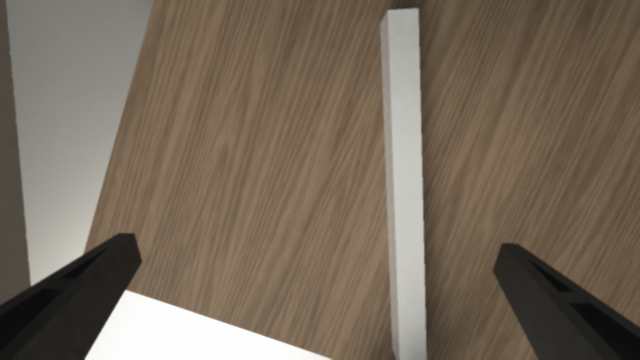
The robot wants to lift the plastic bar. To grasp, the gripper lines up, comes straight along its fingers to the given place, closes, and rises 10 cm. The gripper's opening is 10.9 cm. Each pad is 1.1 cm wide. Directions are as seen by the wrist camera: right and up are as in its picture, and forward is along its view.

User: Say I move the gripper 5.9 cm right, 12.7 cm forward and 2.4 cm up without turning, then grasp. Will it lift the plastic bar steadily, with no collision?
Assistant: Yes.

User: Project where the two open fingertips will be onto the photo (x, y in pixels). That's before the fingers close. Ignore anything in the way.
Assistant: (325, 174) and (488, 178)

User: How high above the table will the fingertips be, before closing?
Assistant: 2.1 cm

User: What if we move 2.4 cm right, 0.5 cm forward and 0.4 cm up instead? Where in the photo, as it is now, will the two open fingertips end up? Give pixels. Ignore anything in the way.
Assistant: (223, 232) and (565, 241)

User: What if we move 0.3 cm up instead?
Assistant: (138, 238) and (496, 247)

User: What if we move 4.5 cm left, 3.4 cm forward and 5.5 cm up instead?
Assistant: (72, 94) and (342, 101)
